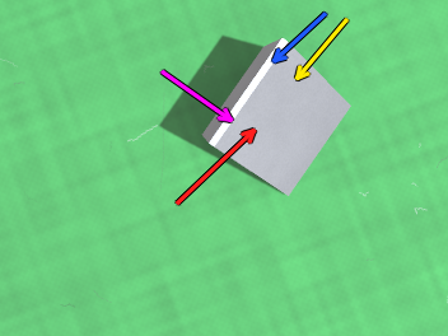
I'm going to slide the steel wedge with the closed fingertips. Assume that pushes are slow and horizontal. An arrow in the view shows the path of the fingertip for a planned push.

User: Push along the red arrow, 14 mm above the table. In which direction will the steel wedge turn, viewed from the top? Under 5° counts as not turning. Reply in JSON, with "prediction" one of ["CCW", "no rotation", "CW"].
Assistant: {"prediction": "no rotation"}
